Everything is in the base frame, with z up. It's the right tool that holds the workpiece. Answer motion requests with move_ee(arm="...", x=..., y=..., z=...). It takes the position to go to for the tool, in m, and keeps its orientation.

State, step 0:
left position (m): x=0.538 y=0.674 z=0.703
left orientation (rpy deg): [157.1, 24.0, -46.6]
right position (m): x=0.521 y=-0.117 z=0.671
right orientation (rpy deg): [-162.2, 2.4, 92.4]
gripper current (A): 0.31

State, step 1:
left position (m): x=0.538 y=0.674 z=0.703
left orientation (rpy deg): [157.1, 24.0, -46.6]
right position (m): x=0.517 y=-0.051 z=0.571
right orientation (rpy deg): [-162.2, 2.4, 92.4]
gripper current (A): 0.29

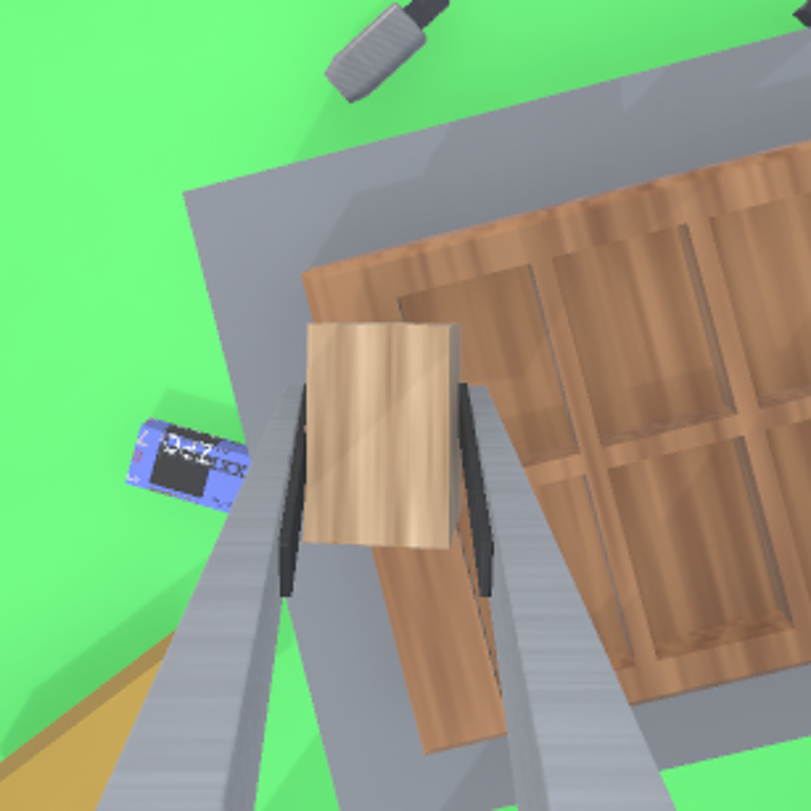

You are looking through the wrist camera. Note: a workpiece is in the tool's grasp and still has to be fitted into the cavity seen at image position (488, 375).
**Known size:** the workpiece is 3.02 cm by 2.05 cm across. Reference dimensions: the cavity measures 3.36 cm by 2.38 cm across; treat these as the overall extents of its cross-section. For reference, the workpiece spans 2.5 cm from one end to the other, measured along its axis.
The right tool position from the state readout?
x=0.517 y=-0.051 z=0.571
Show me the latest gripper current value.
0.29 A
